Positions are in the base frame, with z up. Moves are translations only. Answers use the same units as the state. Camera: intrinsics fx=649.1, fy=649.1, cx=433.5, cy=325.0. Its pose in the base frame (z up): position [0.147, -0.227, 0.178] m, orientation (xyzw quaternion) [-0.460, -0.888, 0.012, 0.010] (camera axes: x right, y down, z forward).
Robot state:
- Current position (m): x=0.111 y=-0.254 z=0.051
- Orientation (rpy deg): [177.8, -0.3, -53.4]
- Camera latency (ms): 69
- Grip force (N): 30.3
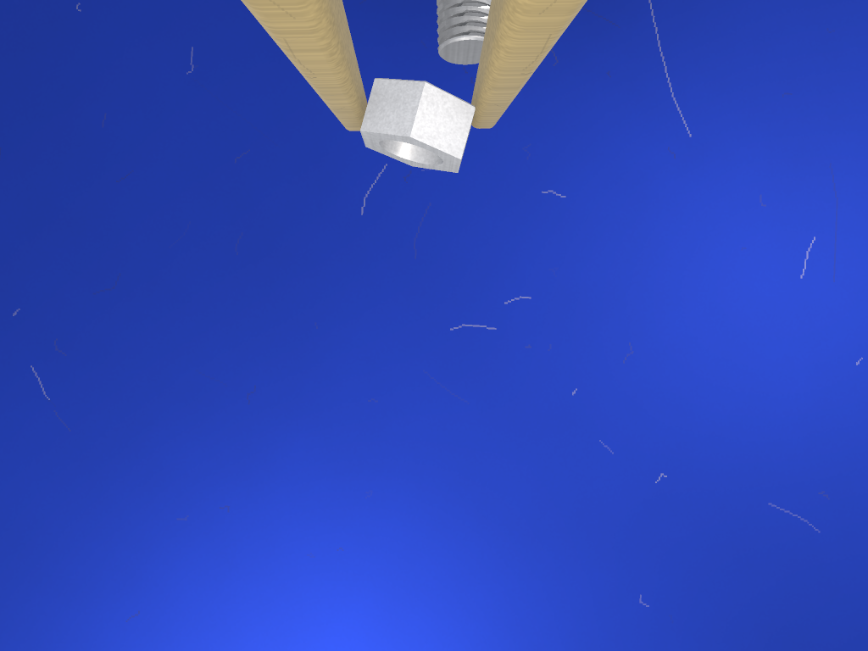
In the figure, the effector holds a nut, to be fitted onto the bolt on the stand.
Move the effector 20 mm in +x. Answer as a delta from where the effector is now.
x=0.020 y=0.000 z=0.000

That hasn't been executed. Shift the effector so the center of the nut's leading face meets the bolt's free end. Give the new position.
x=0.098 y=-0.253 z=0.049

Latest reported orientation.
[177.8, -0.3, -53.4]
